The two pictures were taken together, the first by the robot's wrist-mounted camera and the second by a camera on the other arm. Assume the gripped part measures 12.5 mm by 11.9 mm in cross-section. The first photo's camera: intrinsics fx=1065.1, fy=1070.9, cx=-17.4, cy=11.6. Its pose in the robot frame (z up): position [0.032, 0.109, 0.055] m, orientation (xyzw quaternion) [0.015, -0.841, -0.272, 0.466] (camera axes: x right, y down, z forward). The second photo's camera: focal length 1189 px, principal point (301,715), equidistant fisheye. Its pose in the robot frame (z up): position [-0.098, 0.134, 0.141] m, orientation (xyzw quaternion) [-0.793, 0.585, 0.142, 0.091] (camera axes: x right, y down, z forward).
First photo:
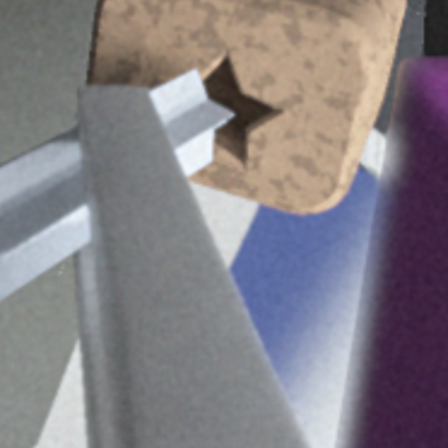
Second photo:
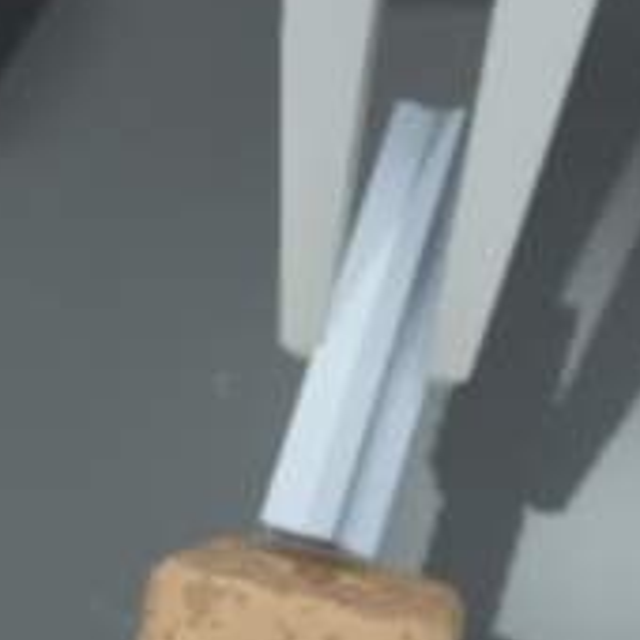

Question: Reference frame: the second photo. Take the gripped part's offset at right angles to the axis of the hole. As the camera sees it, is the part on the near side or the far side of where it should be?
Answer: the far side

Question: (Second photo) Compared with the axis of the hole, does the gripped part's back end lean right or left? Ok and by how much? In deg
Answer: right, 5°

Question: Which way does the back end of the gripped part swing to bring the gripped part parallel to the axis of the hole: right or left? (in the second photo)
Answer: left

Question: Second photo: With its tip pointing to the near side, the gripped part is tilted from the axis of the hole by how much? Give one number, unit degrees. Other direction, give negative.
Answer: 11

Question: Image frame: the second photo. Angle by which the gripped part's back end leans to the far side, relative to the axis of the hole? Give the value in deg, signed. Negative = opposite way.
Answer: 11

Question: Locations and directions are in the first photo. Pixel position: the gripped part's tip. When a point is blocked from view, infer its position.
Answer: (191,114)

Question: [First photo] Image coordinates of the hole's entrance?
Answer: (215,112)

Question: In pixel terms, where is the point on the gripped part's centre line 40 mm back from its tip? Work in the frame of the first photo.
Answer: (15,215)

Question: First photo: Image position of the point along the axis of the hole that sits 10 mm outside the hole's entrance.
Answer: (194,142)

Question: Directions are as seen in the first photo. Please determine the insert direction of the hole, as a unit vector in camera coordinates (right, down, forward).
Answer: [0.45, -0.31, 0.84]

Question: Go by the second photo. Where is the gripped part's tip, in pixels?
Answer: (311,541)

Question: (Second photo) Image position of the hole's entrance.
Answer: (301,568)

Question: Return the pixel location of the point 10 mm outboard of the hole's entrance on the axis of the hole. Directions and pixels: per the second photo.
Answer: (321,474)

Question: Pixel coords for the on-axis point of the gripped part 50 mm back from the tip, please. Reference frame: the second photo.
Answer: (443,126)

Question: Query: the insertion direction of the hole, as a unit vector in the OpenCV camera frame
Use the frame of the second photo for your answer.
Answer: [-0.21, 0.95, 0.25]

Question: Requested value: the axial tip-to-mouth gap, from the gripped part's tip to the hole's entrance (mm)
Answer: 3 mm

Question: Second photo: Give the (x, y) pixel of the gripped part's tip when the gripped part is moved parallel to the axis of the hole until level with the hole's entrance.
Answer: (306,566)

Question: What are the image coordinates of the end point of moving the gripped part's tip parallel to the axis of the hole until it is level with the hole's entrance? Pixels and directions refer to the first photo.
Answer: (197,106)

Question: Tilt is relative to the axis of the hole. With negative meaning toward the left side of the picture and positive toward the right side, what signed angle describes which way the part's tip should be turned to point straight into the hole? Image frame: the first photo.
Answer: -11°
